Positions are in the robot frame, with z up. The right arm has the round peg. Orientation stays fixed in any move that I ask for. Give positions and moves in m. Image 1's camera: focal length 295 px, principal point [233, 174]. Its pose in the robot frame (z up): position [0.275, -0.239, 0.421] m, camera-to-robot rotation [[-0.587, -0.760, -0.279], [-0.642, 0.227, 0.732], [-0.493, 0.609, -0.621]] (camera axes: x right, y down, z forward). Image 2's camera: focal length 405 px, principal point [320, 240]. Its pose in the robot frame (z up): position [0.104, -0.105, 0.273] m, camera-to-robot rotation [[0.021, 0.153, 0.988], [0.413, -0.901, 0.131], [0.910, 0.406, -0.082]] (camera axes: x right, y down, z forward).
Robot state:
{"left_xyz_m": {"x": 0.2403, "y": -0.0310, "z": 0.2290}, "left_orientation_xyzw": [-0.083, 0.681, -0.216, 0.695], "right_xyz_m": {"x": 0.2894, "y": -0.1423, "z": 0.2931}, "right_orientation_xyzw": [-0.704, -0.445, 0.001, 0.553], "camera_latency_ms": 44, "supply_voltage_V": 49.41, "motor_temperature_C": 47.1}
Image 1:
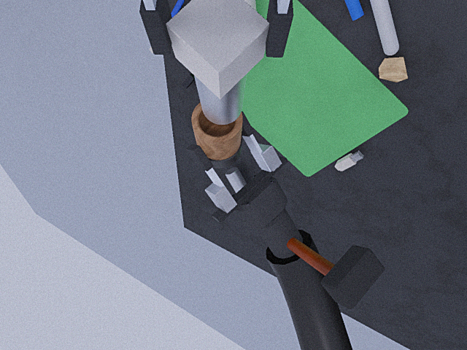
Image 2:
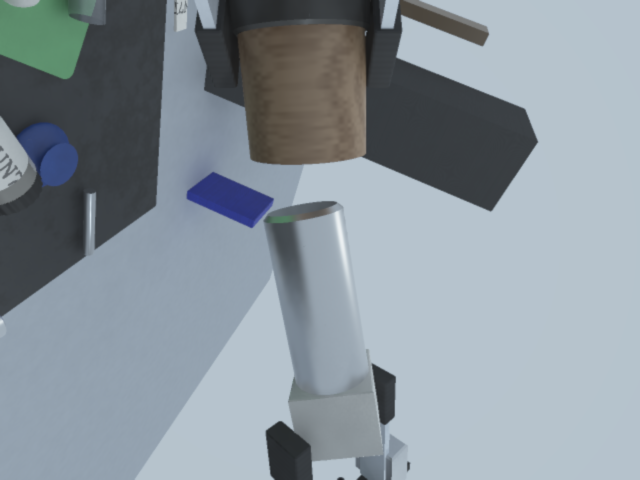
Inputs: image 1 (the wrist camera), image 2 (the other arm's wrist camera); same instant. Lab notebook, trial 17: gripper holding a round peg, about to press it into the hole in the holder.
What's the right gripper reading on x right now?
0.2894
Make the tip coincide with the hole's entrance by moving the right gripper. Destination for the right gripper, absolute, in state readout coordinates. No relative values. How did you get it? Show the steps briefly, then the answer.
Now at {"x": 0.2894, "y": -0.1423, "z": 0.2931}
Move by {"x": -0.0071, "y": 0.0186, "z": -0.0056}
x: 0.2894 - 0.0071 = 0.2823
y: -0.1423 + 0.0186 = -0.1237
z: 0.2931 - 0.0056 = 0.2875
So: {"x": 0.2823, "y": -0.1237, "z": 0.2875}
